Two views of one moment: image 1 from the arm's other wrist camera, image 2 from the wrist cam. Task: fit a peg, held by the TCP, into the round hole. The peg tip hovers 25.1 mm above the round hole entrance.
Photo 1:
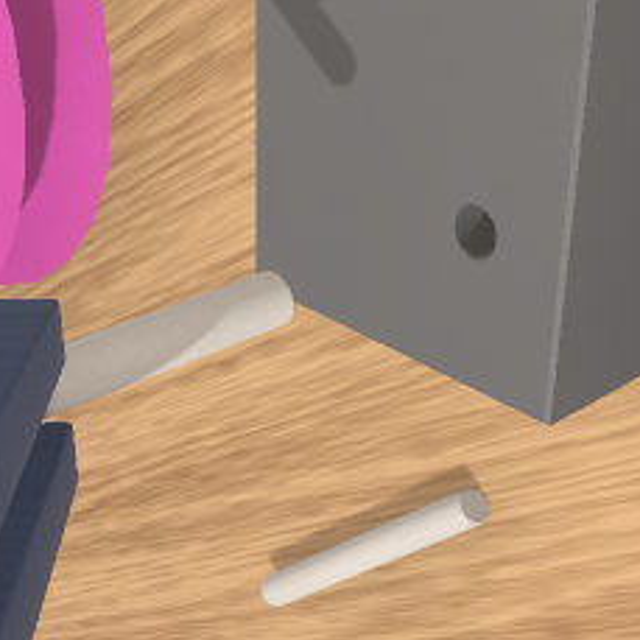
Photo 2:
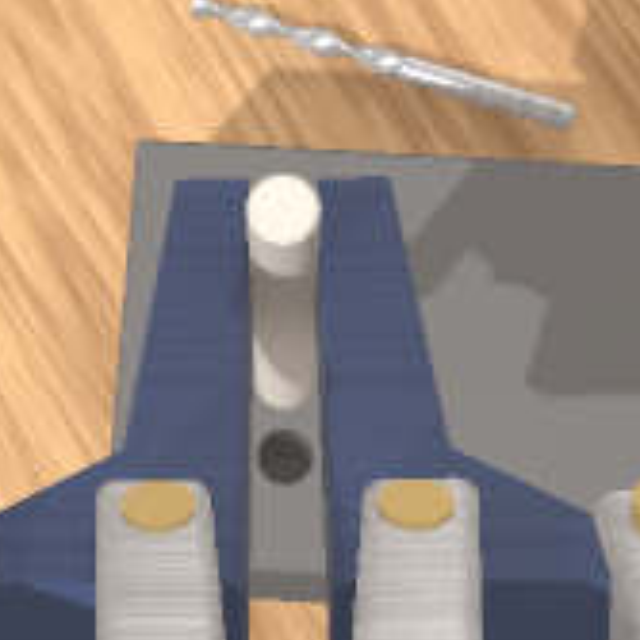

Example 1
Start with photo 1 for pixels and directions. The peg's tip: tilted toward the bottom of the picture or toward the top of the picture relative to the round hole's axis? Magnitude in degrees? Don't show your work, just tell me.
1° down
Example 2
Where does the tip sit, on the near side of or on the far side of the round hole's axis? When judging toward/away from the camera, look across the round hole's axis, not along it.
Far side
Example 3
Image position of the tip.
[277, 297]
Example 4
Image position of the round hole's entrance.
[473, 231]
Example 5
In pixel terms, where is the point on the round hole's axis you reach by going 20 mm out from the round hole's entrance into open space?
[335, 288]
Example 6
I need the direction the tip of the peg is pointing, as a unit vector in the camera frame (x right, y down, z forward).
[0.73, -0.31, 0.61]
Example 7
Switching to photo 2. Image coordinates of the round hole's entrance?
[285, 456]
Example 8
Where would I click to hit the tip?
[284, 381]
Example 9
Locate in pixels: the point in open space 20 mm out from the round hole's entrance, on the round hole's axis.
[285, 420]
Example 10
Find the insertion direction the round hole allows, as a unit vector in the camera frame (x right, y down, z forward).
[0.03, 0.36, 0.93]
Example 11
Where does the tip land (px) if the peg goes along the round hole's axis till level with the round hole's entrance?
[284, 430]
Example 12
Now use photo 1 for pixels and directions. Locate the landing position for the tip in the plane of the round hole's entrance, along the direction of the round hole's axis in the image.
[454, 225]
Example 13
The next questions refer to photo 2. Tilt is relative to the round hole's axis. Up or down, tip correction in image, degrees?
Up 2°
